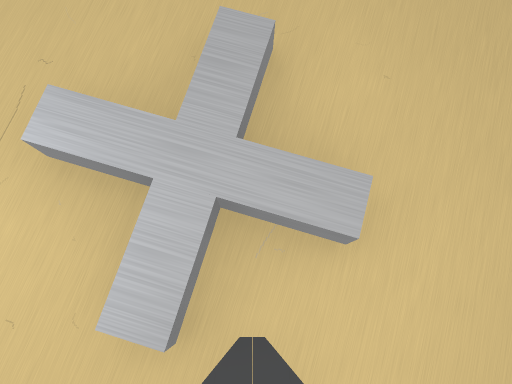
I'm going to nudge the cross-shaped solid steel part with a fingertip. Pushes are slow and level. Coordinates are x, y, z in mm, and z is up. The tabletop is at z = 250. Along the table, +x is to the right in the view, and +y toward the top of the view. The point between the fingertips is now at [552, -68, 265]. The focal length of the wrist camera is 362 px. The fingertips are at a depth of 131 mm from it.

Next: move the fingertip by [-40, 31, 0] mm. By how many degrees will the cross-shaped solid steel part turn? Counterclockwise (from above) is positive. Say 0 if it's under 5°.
-16

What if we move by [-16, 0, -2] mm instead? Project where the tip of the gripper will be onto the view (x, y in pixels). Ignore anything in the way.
[208, 351]

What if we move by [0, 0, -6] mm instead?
[252, 349]
